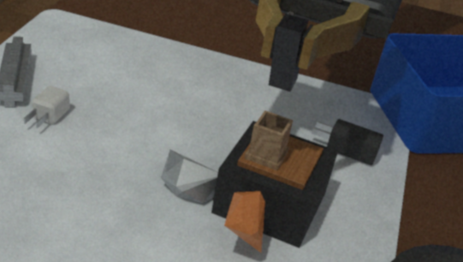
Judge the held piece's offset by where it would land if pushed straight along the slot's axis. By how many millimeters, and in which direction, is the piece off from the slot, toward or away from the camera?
3.8 mm toward the camera
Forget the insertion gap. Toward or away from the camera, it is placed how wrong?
Too much toward the camera
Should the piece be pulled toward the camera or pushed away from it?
pushed
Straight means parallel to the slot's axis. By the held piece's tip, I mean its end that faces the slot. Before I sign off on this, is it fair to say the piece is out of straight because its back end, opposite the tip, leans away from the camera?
No
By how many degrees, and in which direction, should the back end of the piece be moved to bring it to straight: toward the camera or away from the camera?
9.1°, away from the camera
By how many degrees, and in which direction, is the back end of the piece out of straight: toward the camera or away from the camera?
9.1°, toward the camera
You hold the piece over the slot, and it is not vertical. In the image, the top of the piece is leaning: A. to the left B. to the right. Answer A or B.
A
